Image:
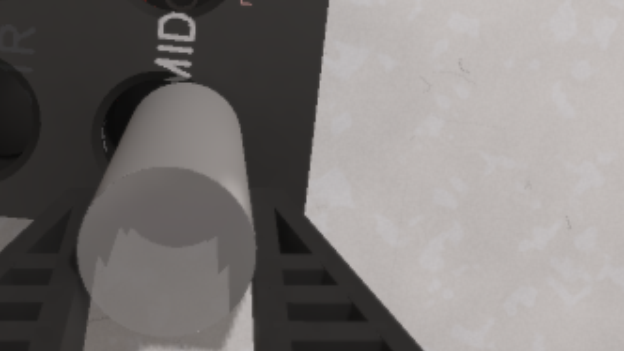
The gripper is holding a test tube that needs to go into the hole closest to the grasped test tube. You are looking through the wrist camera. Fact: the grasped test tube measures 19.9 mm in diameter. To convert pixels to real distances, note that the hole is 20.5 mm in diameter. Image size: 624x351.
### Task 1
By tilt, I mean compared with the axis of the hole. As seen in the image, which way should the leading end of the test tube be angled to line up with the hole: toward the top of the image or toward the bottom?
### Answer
bottom
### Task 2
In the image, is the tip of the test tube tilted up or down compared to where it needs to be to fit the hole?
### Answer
up
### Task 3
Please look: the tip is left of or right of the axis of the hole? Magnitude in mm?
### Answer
4.7 mm right
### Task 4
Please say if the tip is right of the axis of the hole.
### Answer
yes
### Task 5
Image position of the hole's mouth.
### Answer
[158, 137]
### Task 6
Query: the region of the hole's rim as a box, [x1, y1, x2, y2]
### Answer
[100, 80, 215, 194]
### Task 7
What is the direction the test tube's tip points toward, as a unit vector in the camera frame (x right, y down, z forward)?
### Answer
[-0.02, -0.22, 0.97]
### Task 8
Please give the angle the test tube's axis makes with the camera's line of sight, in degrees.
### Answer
11.2
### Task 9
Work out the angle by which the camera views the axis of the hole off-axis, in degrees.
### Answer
6.9
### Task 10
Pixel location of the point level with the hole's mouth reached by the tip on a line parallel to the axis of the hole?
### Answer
[184, 136]
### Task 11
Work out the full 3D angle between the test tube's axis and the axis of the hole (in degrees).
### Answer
4.6
